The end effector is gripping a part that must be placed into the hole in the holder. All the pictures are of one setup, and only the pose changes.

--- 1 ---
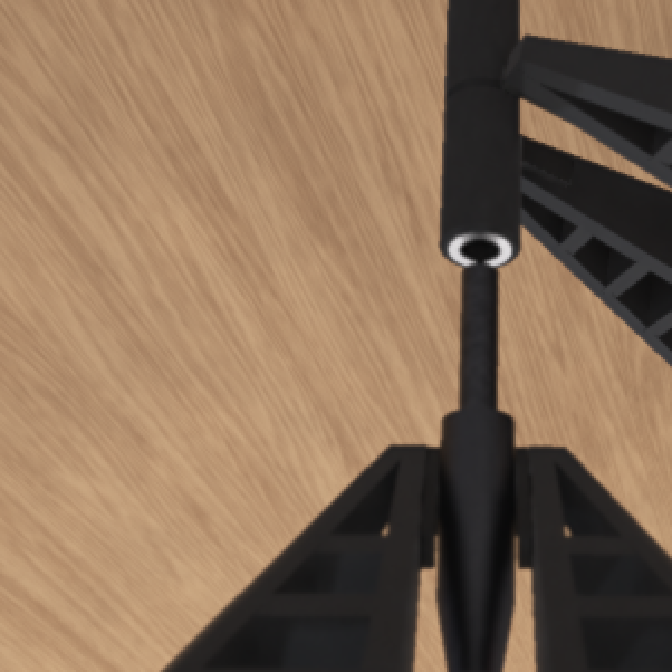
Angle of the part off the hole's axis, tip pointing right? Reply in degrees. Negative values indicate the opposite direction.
0

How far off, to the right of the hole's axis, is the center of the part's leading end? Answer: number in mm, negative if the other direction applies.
0.0
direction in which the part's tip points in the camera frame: [0.00, -0.90, 0.44]

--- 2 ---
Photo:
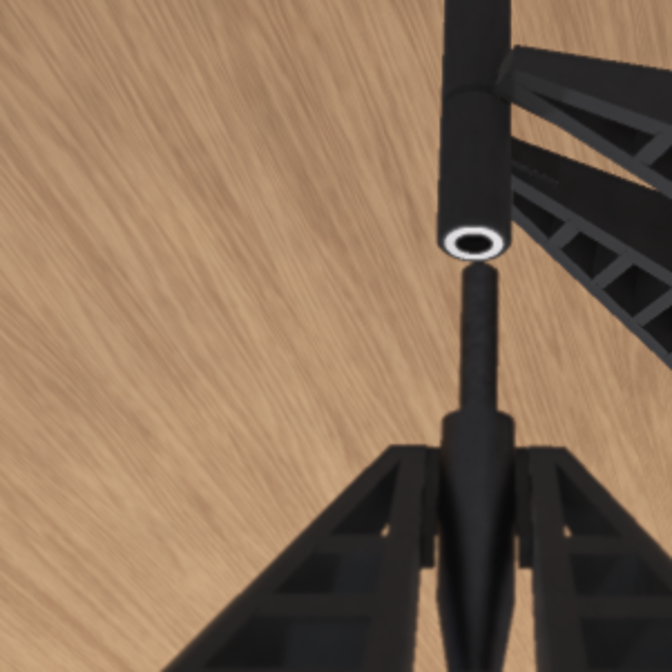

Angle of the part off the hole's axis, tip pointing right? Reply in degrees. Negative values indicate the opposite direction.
0

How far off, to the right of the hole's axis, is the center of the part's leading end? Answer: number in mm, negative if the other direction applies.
0.7
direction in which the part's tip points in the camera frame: [0.00, -0.90, 0.43]

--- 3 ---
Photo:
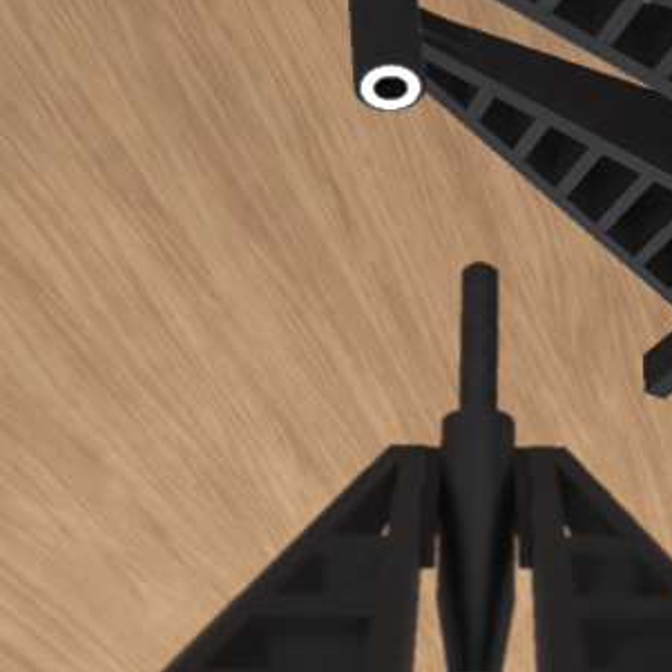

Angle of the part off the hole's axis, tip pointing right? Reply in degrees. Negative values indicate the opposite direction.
7

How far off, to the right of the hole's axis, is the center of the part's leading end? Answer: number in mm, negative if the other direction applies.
8.0
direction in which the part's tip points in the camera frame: [0.00, -0.90, 0.44]

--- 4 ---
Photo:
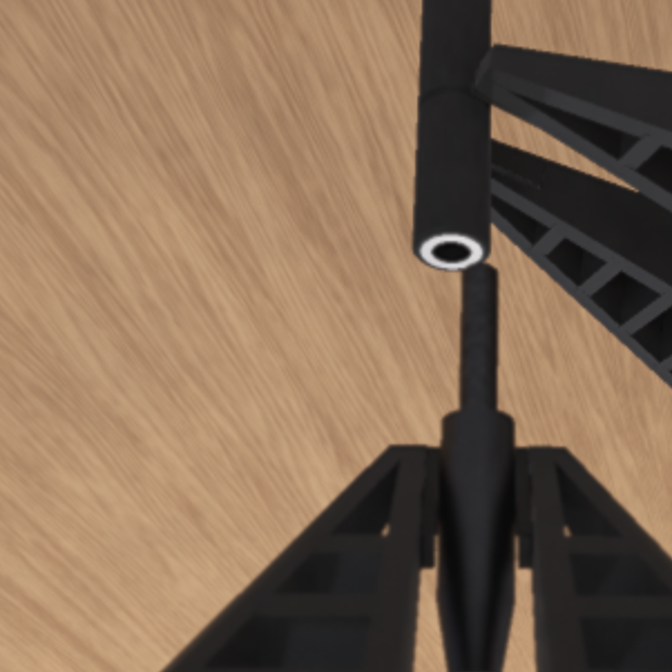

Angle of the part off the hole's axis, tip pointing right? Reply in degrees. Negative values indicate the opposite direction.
0

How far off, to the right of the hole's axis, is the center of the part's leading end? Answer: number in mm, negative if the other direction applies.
3.1
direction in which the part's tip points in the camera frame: [0.00, -0.90, 0.44]

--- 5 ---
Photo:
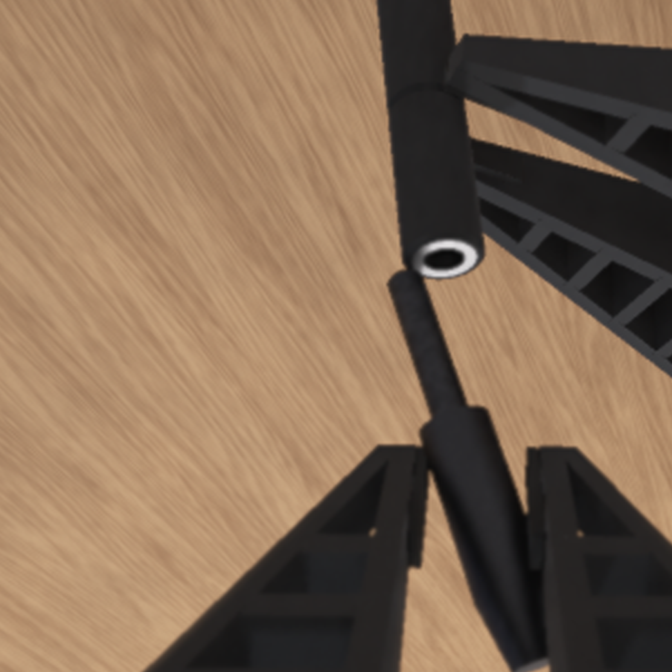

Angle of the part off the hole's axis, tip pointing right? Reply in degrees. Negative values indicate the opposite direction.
-11

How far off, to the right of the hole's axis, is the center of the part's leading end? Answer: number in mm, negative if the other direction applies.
-4.5
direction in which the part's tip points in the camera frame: [-0.32, -0.86, 0.40]

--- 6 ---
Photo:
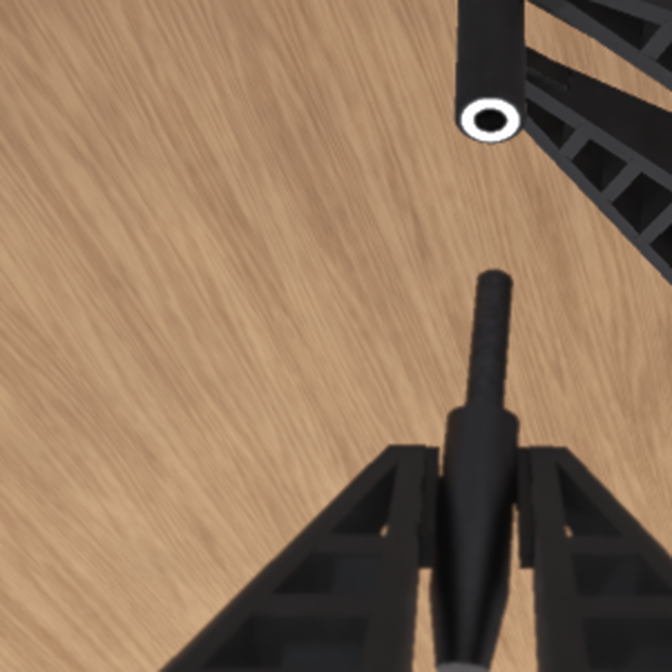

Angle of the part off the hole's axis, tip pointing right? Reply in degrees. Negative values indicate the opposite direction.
4

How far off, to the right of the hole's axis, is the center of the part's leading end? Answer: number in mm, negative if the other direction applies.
0.7
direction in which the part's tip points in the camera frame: [0.06, -0.86, 0.51]

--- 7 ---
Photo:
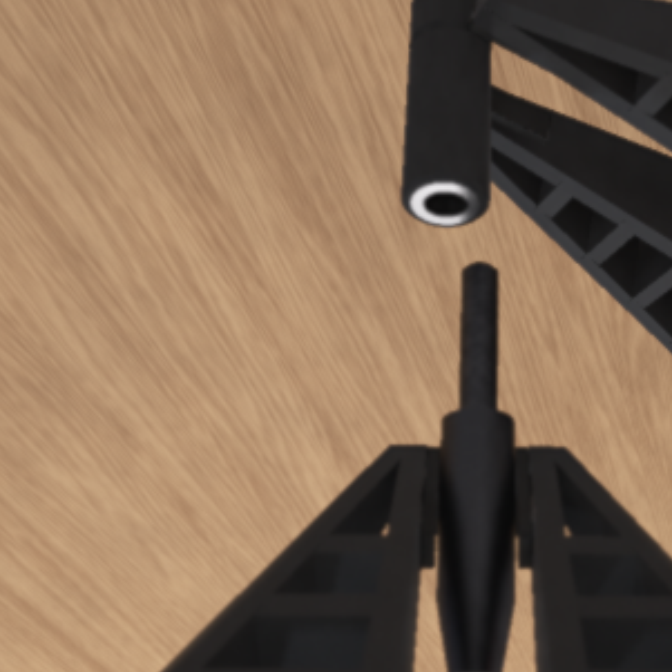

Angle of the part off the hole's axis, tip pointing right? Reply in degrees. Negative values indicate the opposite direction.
0

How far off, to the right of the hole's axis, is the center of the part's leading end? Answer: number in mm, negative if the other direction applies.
3.7
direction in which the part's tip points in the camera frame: [0.00, -0.90, 0.44]

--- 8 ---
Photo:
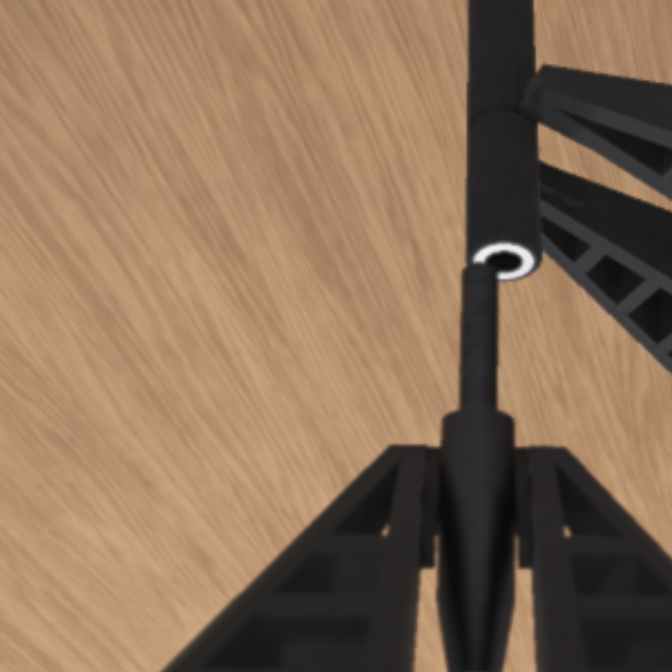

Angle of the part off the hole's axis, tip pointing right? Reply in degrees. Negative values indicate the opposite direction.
1

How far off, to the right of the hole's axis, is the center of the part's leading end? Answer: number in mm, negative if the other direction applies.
-2.6
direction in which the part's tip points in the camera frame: [0.00, -0.90, 0.44]
